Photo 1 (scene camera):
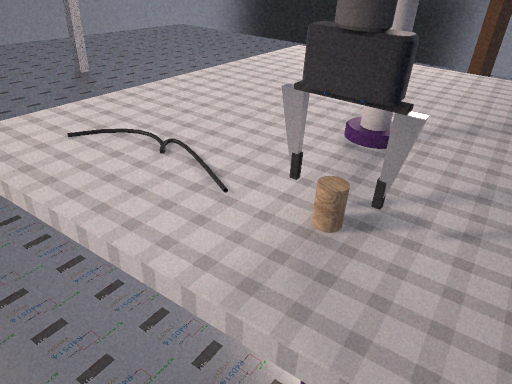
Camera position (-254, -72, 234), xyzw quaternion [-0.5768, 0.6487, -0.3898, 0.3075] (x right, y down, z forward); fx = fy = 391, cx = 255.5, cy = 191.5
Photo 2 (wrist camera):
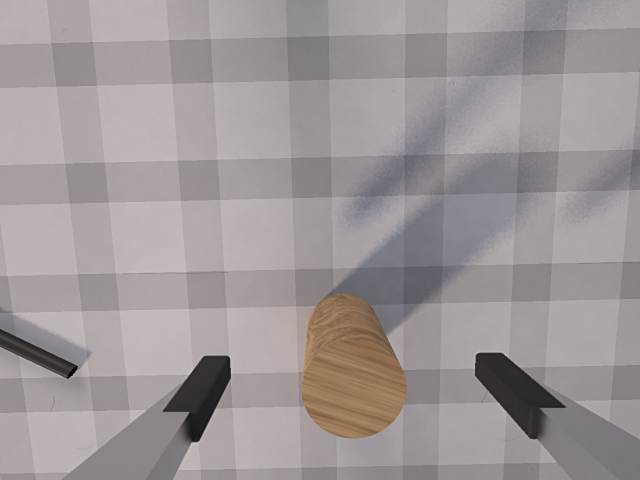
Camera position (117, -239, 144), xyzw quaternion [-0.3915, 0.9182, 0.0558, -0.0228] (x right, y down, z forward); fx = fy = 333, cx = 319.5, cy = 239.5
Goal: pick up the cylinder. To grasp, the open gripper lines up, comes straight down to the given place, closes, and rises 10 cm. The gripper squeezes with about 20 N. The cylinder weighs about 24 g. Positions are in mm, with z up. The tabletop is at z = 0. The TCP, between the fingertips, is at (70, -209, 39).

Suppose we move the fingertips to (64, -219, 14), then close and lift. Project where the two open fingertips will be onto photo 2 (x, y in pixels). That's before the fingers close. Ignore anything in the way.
(276, 331) and (476, 328)

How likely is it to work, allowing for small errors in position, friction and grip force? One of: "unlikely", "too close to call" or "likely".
likely
